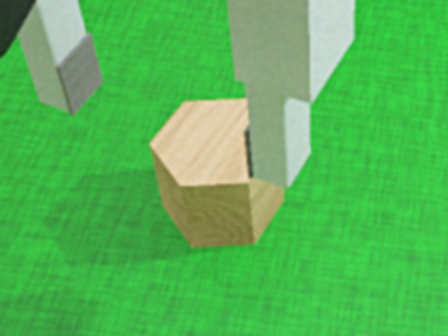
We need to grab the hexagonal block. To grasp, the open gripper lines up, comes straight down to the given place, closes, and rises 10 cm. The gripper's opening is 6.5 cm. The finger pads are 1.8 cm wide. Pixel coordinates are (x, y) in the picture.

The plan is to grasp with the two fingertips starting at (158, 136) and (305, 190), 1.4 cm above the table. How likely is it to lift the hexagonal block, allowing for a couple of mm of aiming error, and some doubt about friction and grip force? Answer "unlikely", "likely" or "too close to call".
likely
